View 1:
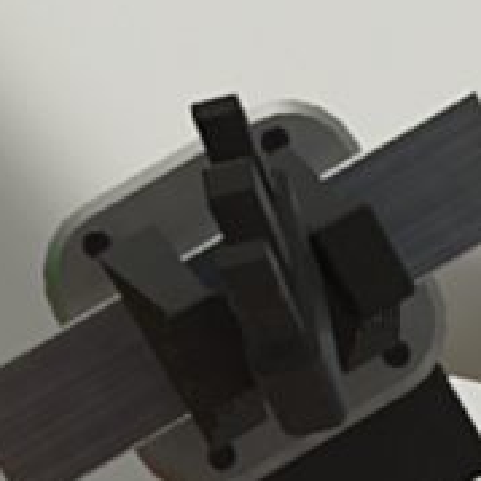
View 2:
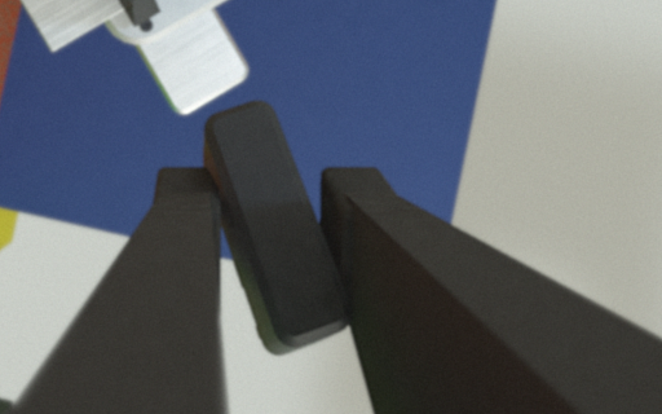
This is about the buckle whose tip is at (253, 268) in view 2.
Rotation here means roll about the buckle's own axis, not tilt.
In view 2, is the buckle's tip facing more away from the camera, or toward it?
away
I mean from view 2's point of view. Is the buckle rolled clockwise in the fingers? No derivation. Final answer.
no
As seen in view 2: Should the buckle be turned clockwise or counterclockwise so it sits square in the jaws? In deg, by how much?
19° clockwise
